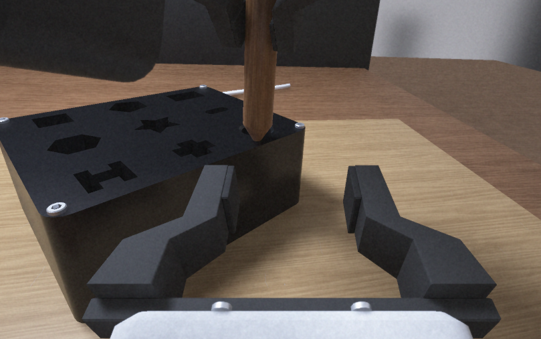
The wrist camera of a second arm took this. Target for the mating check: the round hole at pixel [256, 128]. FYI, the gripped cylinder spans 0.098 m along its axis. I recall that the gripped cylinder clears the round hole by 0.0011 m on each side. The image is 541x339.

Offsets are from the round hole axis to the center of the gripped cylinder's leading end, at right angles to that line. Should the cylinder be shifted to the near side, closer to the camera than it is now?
No
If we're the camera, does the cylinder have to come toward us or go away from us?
away from us
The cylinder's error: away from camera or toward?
Toward the camera.
